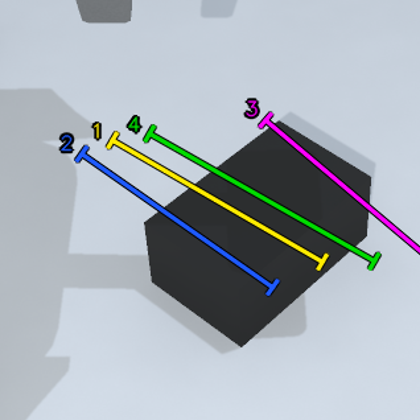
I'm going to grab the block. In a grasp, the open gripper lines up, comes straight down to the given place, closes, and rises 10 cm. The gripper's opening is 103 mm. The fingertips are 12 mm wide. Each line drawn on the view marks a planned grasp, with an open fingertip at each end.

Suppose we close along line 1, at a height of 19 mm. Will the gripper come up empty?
No
